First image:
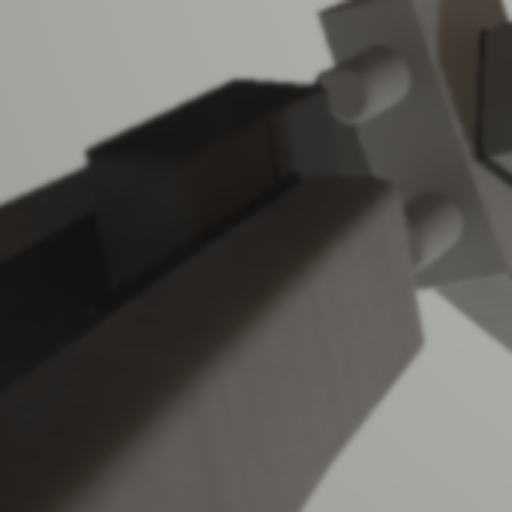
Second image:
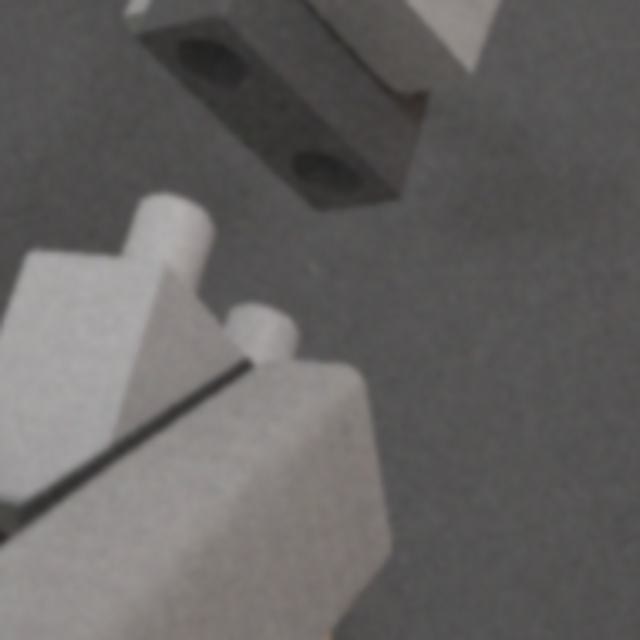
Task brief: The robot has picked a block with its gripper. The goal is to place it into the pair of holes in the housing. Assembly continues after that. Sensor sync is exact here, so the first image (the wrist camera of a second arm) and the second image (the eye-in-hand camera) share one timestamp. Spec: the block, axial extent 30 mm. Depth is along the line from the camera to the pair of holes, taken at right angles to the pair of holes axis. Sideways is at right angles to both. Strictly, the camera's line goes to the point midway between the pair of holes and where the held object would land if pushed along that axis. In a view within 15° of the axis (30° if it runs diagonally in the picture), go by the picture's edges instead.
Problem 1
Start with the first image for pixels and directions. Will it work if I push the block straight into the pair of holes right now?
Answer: No. Turn the block 14.2° anticlockwise, as seen from its rear end. Then slide it straight in.
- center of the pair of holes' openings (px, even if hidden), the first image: (298, 221)
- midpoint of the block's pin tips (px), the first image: (372, 171)
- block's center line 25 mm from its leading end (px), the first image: (470, 106)
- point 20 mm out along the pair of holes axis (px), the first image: (391, 159)
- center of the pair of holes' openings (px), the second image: (271, 121)
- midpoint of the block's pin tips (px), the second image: (224, 268)
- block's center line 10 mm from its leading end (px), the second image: (193, 371)
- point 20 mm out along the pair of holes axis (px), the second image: (209, 313)
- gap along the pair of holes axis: 15.5 mm
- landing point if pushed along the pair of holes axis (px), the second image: (271, 121)
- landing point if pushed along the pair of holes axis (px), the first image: (299, 221)
